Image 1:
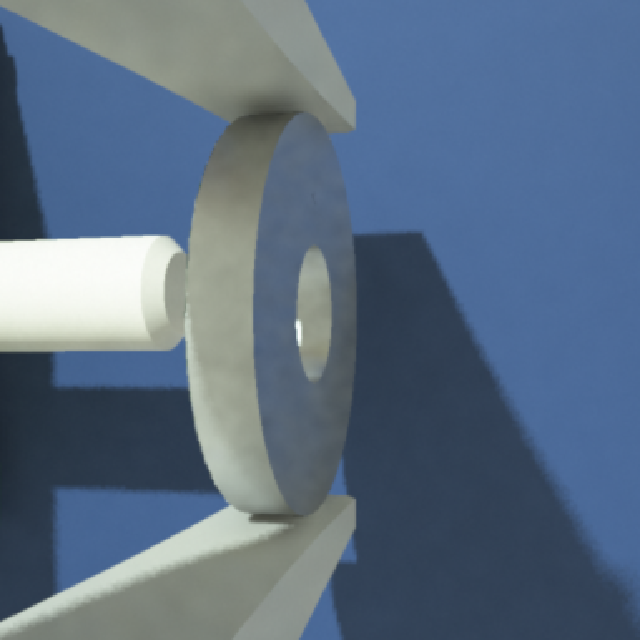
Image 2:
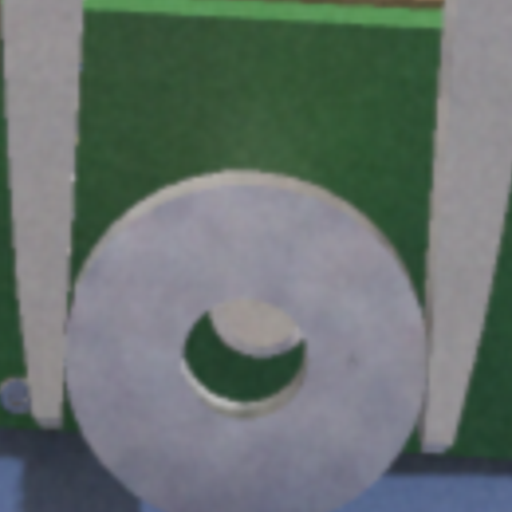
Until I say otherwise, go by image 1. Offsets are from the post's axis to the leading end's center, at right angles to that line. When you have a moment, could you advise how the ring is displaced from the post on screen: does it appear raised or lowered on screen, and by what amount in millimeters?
Lowered, 2.8 mm
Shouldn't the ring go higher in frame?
Yes
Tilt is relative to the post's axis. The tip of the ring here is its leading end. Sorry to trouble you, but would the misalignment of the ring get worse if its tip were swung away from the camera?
No
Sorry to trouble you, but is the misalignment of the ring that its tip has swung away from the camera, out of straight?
No
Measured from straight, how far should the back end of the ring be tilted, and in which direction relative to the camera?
1.6°, toward the camera
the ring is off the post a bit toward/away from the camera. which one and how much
away, 2.3 mm
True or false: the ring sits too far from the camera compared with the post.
True
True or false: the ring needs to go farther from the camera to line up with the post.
False
